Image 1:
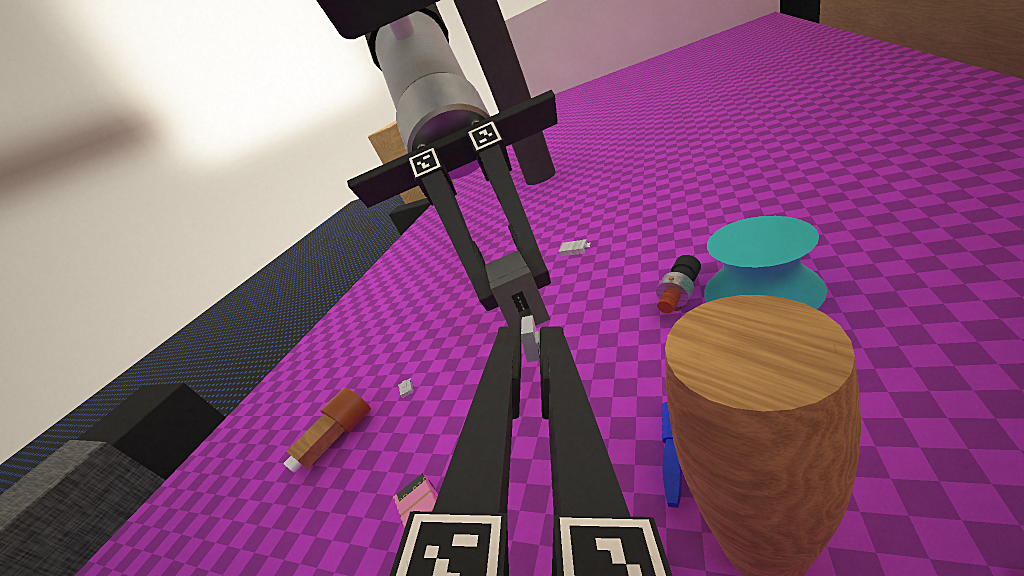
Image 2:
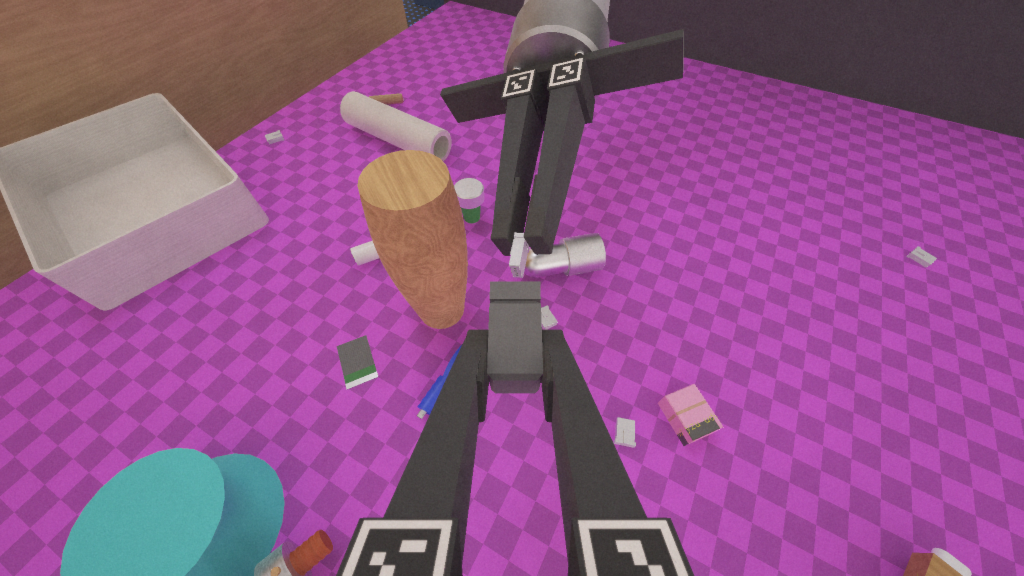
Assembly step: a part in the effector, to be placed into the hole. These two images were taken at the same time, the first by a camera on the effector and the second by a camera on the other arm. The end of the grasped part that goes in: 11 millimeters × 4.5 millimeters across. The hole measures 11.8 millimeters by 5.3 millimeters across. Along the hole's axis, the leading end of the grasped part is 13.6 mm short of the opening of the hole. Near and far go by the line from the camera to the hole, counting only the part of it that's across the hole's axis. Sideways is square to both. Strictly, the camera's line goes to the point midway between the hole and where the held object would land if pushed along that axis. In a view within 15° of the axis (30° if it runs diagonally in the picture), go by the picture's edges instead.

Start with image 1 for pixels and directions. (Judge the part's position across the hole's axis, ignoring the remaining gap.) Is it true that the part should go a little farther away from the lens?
No
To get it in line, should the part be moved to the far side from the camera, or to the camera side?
To the camera side, 4.6 mm.
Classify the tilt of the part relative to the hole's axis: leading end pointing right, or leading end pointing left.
right
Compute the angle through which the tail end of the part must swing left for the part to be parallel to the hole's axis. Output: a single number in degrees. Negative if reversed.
-10
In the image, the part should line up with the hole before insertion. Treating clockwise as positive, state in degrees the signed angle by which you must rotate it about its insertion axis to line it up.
-9°
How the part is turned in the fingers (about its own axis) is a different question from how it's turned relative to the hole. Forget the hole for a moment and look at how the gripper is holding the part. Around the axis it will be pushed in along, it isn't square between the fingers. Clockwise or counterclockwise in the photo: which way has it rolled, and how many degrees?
counterclockwise, 13 degrees
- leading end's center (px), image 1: [530, 327]
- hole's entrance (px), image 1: [521, 304]
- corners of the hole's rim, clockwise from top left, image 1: [510, 295], [522, 291], [531, 313], [521, 318]
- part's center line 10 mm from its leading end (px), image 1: [530, 340]
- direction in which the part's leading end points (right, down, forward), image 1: [0.04, -0.40, 0.92]
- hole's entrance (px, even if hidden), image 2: [515, 296]
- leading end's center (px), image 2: [516, 271]
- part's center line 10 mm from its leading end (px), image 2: [520, 251]
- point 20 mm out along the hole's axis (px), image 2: [515, 253]
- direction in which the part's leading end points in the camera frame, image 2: [-0.18, 0.90, -0.39]
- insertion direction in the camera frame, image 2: [0.00, 0.90, -0.44]
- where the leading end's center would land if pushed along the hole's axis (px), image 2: [516, 301]
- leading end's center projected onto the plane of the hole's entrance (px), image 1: [524, 313]
